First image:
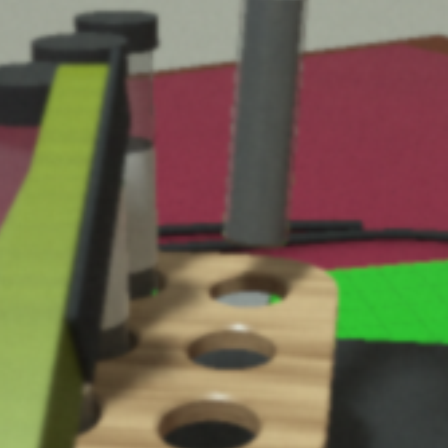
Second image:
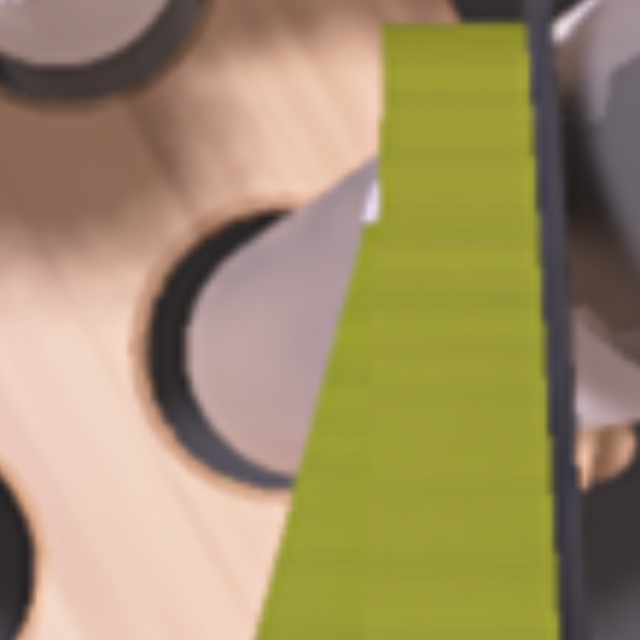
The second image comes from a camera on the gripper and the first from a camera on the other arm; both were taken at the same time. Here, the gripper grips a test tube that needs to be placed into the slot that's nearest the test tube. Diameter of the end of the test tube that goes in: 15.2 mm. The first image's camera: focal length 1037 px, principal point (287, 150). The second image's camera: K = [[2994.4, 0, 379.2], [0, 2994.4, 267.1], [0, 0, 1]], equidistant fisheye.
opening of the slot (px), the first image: (248, 288)
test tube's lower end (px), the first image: (255, 241)
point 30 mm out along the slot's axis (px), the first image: (249, 165)
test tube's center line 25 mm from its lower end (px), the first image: (263, 134)
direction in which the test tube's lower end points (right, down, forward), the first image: [-0.08, 0.99, 0.11]
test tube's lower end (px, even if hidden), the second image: (309, 353)
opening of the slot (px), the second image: (285, 348)
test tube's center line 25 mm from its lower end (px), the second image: (390, 319)
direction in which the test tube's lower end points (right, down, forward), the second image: [-0.20, 0.10, 0.98]
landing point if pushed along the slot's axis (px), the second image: (311, 359)
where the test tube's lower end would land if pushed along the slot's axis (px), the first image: (255, 286)
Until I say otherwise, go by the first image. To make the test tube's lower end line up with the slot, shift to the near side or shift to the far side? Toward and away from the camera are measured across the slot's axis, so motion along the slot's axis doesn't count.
near side
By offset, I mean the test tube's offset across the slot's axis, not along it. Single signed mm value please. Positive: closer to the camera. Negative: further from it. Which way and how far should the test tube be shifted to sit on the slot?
1
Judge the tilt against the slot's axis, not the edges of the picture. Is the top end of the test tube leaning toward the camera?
No
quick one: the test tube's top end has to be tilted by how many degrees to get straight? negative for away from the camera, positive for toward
+10°
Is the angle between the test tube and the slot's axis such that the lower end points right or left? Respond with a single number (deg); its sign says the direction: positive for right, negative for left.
-4
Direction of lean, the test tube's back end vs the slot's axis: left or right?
right
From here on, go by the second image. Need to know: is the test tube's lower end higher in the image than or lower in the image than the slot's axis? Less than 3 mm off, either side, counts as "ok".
ok
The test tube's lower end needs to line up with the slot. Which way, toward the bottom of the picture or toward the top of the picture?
up
